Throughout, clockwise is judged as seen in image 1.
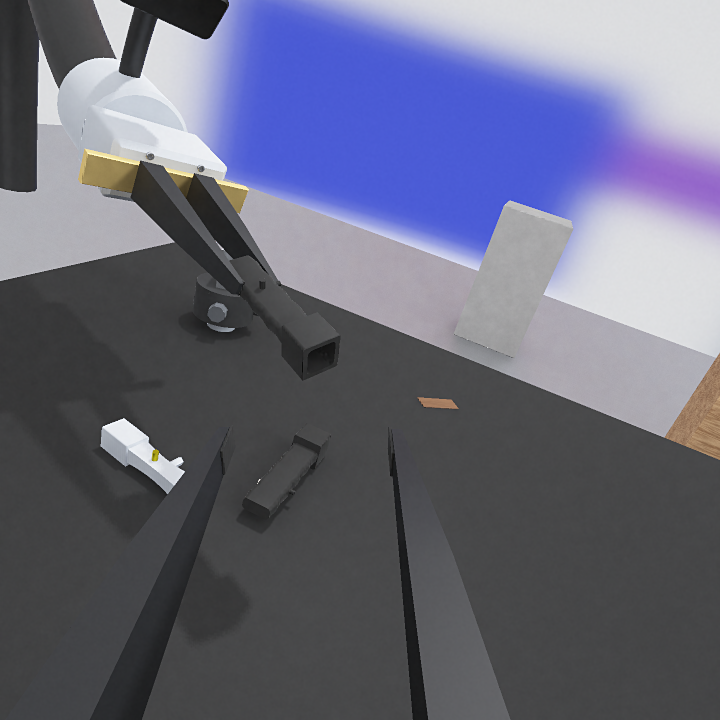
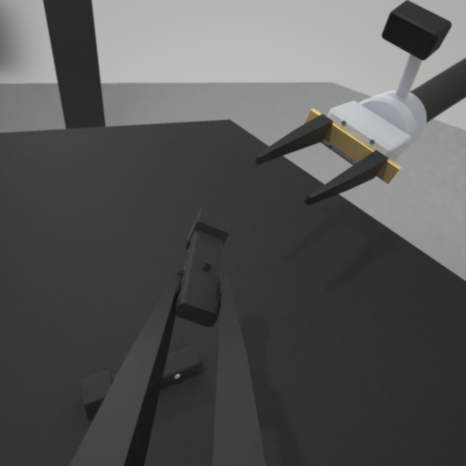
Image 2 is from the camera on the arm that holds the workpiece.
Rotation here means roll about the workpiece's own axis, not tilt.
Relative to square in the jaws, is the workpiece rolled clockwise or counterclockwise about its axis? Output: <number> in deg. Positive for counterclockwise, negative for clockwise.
24
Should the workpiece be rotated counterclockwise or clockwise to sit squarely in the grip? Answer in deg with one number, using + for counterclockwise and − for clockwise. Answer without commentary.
-24
